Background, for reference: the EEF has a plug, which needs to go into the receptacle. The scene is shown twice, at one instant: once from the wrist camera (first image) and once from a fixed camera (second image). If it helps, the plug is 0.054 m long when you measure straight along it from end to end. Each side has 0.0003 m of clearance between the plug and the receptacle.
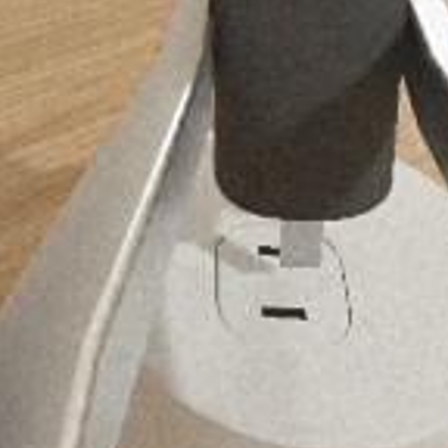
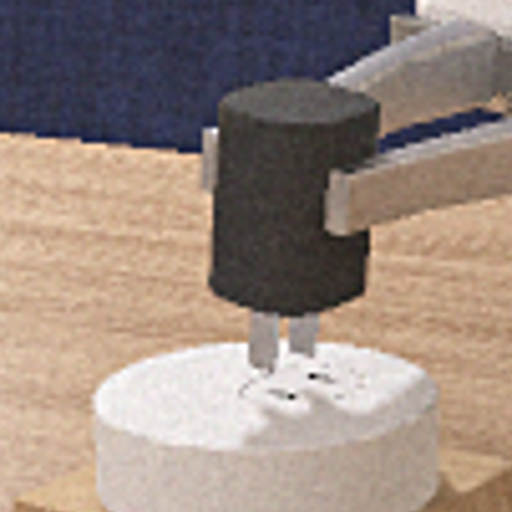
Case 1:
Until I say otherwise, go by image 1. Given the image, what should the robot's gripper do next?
Tilt the plug's back end 6 degrees right, pivoting on its tip. Twist it 2 degrees counterclockwise, as seen from its back end. Move the plug 1 mm left and 4 mm closer to the camera. Then guide it straight in.
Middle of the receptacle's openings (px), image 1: [281, 281]
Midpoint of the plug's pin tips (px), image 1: [297, 236]
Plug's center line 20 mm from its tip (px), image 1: [301, 130]
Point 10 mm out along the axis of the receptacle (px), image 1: [289, 229]
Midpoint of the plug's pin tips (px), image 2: [282, 362]
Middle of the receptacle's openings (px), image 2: [302, 386]
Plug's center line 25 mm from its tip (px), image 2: [290, 244]
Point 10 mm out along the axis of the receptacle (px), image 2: [301, 338]
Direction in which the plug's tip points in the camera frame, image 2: [-0.03, 0.92, 0.40]
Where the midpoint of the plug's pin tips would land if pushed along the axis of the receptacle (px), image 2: [282, 389]
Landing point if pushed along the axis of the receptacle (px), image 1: [293, 264]

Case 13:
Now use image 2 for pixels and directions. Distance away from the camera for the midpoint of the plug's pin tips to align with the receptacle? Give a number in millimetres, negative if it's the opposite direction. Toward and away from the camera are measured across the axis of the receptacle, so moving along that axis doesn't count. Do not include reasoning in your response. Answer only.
2

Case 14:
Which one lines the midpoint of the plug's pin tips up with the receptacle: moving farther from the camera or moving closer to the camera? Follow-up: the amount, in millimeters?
2 mm farther
